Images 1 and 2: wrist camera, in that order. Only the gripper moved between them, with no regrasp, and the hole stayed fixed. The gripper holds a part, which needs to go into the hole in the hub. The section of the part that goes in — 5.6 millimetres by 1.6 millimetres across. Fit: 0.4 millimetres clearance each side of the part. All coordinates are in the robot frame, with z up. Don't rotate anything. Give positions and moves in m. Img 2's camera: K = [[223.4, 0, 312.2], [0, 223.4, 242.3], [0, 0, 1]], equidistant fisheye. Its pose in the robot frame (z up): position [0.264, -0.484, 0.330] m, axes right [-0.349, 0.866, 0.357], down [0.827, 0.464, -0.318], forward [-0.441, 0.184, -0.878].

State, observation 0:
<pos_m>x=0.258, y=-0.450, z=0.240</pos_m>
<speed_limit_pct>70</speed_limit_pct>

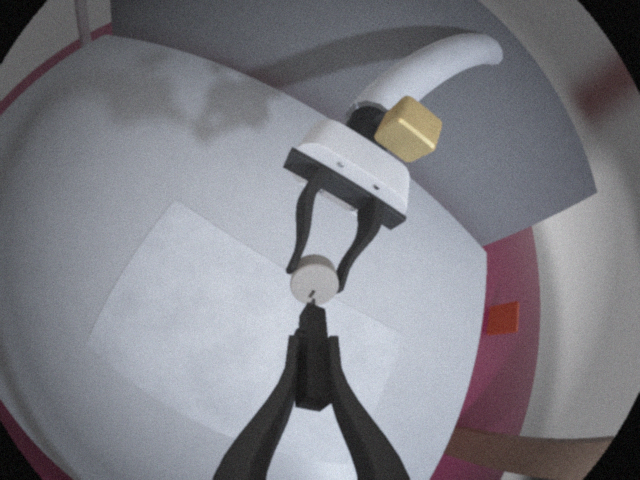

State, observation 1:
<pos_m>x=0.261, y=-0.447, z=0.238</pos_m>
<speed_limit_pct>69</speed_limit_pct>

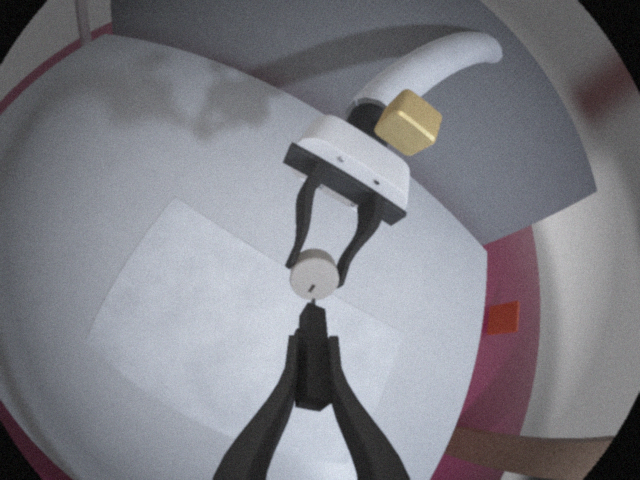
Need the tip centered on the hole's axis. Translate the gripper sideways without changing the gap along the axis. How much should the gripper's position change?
x=0.001, y=0.001, z=-0.001
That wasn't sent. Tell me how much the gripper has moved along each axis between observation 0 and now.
x=0.003, y=0.003, z=-0.002
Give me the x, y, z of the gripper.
x=0.261, y=-0.447, z=0.238
